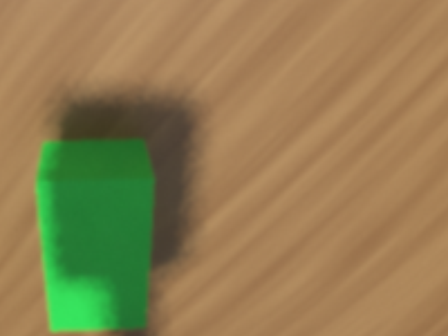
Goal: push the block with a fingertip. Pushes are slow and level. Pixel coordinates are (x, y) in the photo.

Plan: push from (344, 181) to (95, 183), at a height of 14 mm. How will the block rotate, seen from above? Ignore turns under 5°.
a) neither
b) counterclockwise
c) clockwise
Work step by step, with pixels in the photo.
In the photo, it goes mostly left.
The center of mass is at (95, 238). Projected to the push's height, it's at (96, 249).
The push's line passes above the center of mass.
Pushing left, above the center of mass, turns it counterclockwise.
Answer: b
